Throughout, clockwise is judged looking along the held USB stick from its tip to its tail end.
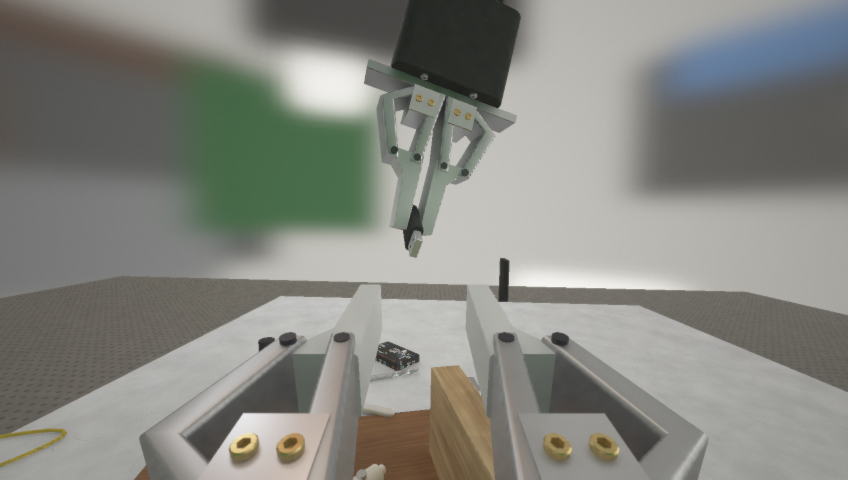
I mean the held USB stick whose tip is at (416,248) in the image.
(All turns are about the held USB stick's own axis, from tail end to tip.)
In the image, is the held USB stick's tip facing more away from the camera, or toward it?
toward
